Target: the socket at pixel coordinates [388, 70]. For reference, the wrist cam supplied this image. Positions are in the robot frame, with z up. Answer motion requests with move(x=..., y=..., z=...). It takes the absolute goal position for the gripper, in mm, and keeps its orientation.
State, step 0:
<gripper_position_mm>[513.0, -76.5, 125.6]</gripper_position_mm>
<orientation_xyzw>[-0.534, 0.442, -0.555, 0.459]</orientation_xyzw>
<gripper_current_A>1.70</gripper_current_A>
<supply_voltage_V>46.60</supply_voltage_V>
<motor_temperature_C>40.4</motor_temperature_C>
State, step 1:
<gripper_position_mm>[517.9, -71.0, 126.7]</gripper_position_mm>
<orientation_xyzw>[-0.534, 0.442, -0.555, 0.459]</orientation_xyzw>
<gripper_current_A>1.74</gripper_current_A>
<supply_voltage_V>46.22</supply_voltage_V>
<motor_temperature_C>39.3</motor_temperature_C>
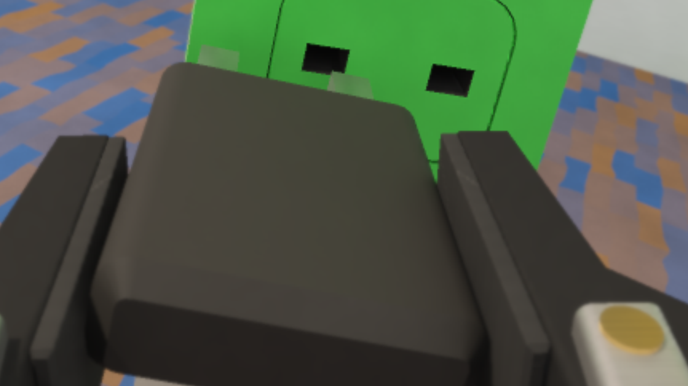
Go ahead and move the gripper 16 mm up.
move(x=517.9, y=-71.0, z=142.7)
